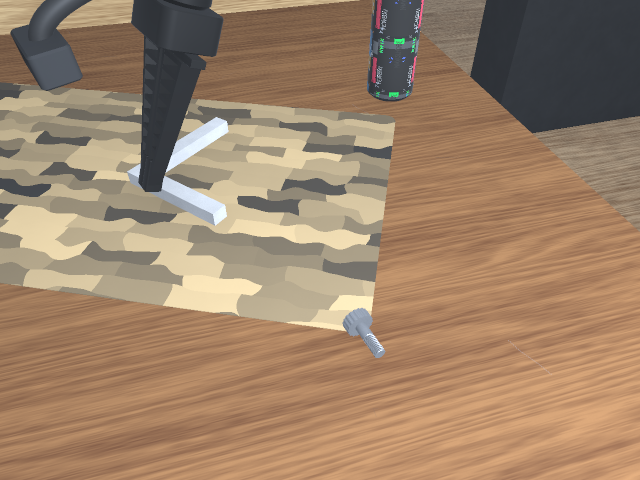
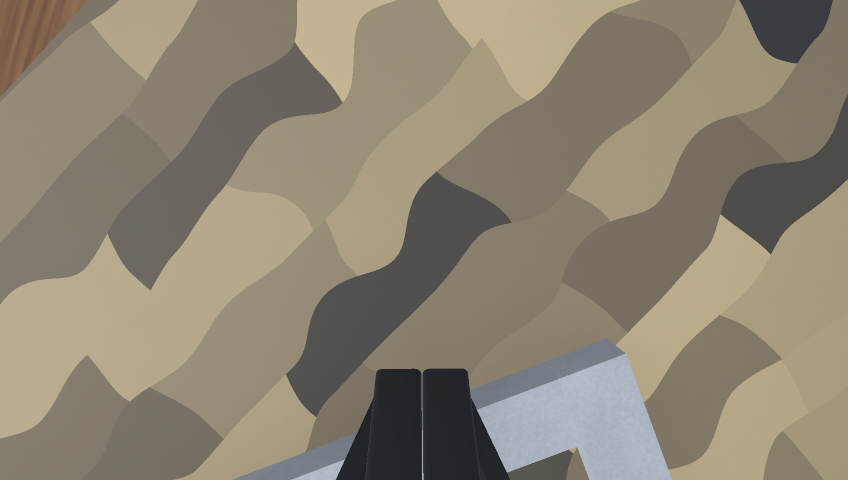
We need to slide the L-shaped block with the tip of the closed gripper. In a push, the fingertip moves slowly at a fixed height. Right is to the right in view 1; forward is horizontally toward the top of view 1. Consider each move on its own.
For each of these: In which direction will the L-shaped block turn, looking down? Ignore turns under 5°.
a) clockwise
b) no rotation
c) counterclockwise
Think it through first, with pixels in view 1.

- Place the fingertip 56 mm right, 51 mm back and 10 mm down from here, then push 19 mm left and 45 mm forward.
Center of mass: (181, 169)
Path: (207, 236) to (193, 200)
The line of the push goes through the center of mass.
The fingertip meets that side 57° from head-on, so it slides along it, and the force ends up right of the center of mass.
That turns it counterclockwise.
Answer: c

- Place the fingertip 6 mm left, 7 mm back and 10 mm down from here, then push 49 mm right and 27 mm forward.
Center of mass: (181, 169)
Path: (143, 201) to (205, 182)
Looking along the push, its line passes 33 mm right of the center of mass.
Pushing on the right turns it counterclockwise.
Answer: c

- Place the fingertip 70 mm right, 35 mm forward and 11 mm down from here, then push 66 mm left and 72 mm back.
Center of mass: (181, 169)
Path: (237, 172) to (146, 224)
Looking along the push, its line passes 44 mm left of the center of mass.
Pushing on the left turns it clockwise.
Answer: a
